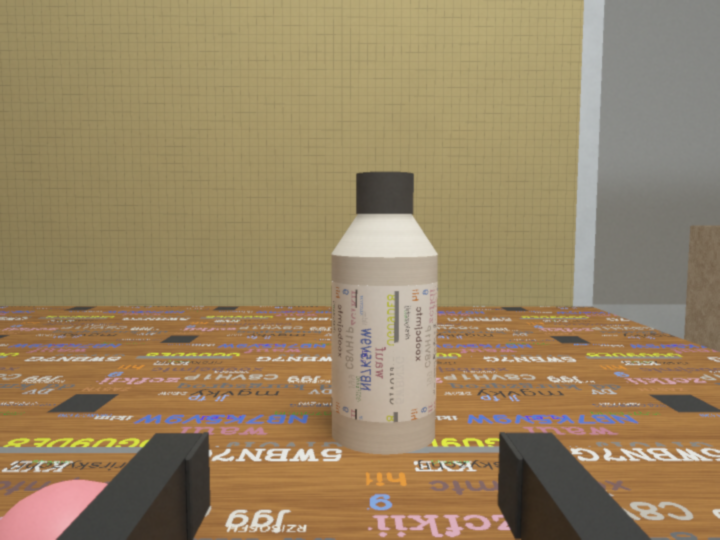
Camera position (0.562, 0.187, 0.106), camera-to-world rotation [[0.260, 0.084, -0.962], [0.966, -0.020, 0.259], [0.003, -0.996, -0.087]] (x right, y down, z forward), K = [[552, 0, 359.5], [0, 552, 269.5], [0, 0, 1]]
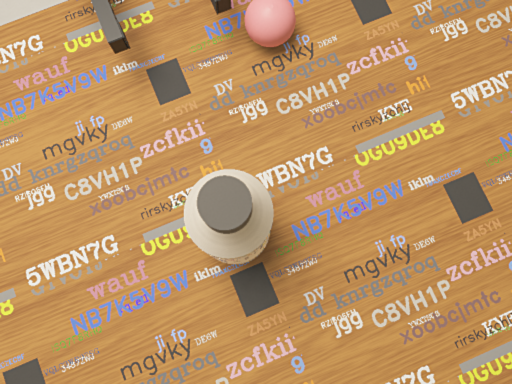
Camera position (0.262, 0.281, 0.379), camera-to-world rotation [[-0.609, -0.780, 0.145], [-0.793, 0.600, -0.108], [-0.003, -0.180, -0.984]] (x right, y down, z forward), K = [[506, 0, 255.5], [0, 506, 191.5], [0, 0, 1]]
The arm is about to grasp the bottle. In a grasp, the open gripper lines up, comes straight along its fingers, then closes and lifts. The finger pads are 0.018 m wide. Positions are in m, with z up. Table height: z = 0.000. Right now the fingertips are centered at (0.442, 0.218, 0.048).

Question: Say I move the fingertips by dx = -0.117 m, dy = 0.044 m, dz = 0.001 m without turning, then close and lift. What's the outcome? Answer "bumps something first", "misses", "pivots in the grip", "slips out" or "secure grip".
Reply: slips out

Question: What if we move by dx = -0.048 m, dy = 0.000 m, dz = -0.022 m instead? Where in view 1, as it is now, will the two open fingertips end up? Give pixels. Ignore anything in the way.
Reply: (211, 471) and (421, 470)

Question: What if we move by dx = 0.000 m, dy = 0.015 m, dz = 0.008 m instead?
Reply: (275, 427) and (556, 427)

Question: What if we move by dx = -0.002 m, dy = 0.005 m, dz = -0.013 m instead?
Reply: (232, 514) and (509, 514)

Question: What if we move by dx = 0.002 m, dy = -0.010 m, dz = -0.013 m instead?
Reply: (164, 531) and (460, 530)
